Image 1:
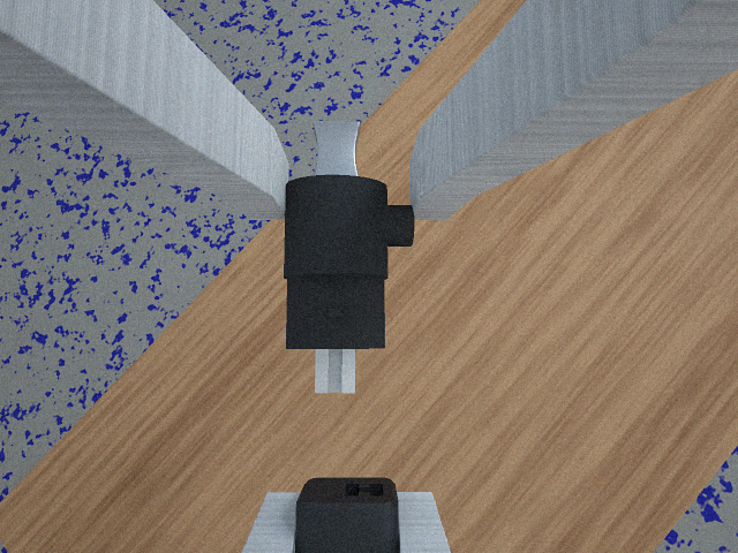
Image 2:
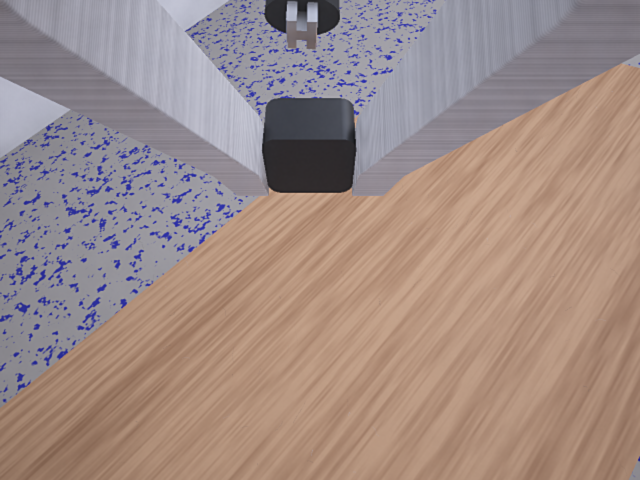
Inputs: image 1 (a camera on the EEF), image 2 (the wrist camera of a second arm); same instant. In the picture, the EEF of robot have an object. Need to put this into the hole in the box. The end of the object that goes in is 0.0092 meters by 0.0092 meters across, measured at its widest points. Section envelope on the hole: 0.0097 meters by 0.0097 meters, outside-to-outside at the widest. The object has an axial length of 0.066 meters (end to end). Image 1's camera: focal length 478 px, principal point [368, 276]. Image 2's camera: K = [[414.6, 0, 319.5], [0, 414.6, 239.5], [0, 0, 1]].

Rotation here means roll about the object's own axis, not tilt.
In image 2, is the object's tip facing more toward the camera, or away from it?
Toward
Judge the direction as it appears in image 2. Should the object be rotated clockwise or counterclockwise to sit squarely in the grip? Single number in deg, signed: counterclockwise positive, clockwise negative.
+2
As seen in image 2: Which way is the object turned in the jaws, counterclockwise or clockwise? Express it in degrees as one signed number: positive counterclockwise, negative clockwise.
-2
